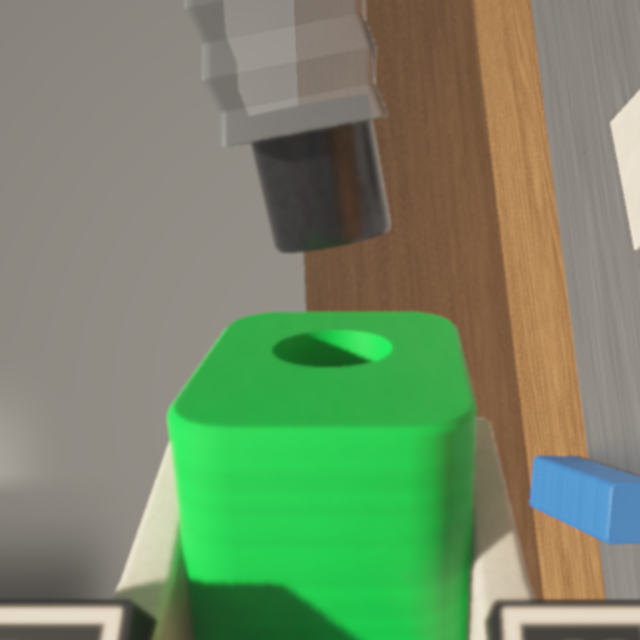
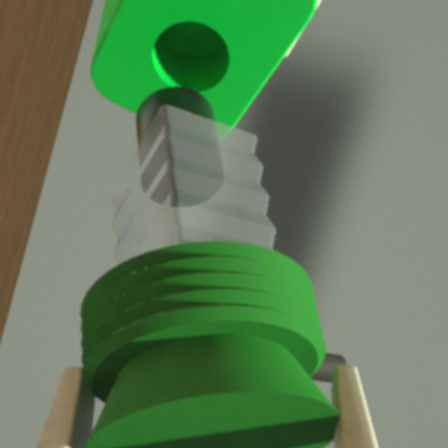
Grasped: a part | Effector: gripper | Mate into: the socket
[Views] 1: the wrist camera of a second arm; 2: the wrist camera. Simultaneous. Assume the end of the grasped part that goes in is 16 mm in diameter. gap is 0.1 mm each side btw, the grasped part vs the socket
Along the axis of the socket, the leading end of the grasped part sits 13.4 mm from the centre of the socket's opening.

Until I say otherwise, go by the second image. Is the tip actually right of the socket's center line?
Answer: No
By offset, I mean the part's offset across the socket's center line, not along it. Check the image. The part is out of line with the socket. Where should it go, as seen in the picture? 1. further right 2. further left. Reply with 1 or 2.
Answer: 1
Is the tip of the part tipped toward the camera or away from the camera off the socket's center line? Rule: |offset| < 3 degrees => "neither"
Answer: Toward
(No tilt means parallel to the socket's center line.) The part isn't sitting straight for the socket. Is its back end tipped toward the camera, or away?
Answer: Away
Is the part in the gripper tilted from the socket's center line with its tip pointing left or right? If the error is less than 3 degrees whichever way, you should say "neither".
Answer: Left
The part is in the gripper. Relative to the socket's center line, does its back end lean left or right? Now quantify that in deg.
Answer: Right, 8.4 degrees
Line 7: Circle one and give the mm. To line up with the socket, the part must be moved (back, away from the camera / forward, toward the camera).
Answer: Forward, toward the camera, 5.1 mm
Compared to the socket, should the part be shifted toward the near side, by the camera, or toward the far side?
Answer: Toward the near side, 5.1 mm.
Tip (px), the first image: (333, 240)
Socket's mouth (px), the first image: (332, 347)
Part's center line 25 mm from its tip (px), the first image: (293, 40)
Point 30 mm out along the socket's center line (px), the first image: (324, 110)
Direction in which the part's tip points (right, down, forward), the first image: [0.18, 0.93, 0.33]
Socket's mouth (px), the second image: (191, 58)
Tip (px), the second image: (174, 116)
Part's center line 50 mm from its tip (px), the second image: (200, 327)
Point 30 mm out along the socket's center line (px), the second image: (184, 149)
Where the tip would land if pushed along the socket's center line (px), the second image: (178, 78)
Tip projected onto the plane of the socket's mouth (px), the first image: (336, 335)
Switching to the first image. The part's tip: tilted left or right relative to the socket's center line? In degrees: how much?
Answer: Right, 10.0 degrees
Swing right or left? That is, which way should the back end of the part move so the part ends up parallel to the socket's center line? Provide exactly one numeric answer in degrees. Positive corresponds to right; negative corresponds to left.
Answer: 10.0
